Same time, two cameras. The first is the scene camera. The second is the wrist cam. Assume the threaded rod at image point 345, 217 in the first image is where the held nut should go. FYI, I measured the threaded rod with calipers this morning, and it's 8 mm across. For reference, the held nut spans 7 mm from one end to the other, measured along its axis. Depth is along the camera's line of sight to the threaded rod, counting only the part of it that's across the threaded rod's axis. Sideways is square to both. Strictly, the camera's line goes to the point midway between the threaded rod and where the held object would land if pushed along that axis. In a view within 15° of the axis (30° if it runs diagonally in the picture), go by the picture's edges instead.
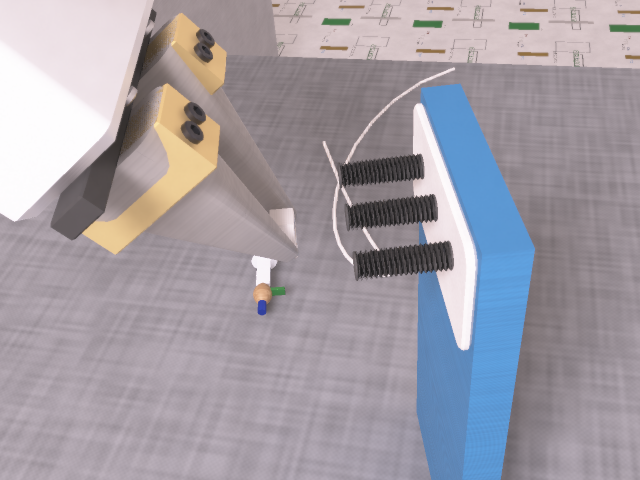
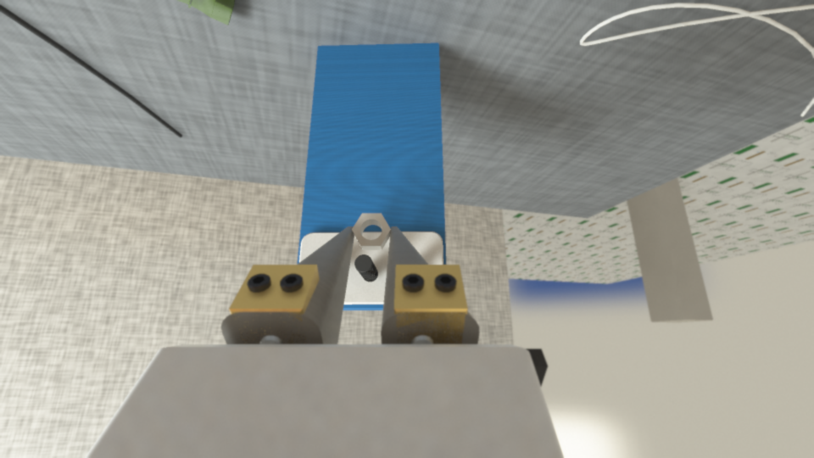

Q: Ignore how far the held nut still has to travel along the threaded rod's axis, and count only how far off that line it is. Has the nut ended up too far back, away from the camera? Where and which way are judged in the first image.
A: Yes
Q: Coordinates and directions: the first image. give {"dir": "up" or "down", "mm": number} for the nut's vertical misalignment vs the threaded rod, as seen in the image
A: {"dir": "down", "mm": 2.8}
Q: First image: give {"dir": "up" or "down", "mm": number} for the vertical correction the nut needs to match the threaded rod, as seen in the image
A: {"dir": "up", "mm": 2.8}
